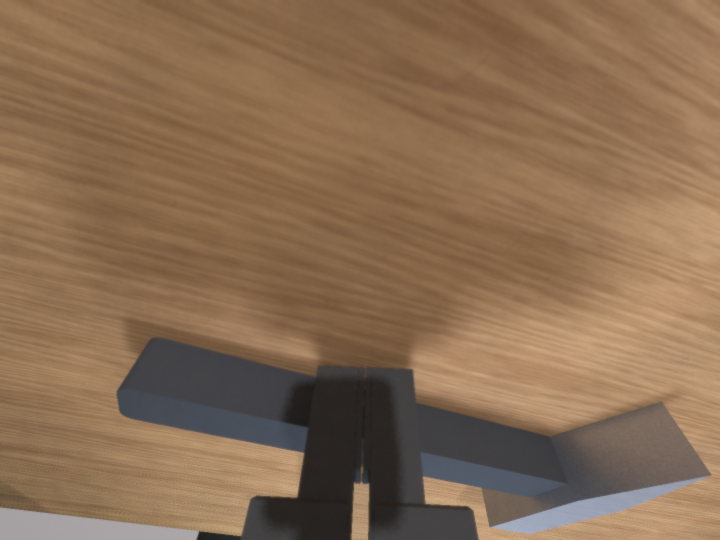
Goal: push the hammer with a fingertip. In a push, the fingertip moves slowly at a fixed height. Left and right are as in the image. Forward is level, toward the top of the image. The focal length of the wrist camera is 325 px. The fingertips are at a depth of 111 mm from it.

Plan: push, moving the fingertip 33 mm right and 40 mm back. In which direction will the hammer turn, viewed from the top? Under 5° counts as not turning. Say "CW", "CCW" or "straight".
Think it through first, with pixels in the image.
The push goes from (364, 376) to (443, 430).
In the image, it goes mostly right.
The center of mass is at (541, 476). Projected to the push's height, it's at (535, 458).
The push's line passes below the center of mass.
Pushing right, below the center of mass, turns it counterclockwise.
Answer: CCW
